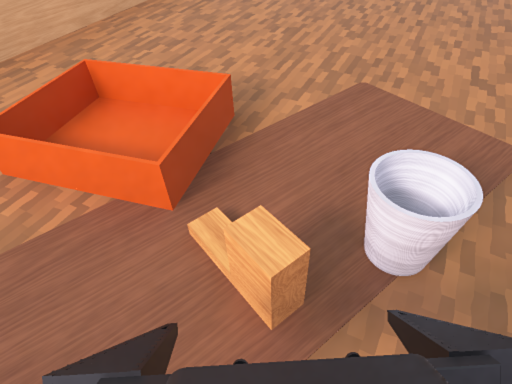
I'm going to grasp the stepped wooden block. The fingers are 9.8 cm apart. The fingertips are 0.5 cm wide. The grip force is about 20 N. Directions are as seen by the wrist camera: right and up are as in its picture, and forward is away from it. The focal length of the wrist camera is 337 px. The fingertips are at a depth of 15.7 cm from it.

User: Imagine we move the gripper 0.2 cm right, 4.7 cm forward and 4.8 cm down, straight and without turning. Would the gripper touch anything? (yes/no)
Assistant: no

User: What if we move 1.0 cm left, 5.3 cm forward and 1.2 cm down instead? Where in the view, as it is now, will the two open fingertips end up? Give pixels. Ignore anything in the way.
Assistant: (181, 313) and (337, 304)

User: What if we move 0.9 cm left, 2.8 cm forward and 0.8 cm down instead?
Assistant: (172, 323) and (350, 312)

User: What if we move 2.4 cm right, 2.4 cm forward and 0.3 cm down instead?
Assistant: (233, 316) and (414, 305)

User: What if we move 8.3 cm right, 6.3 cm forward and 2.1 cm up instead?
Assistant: (327, 256) and (476, 247)
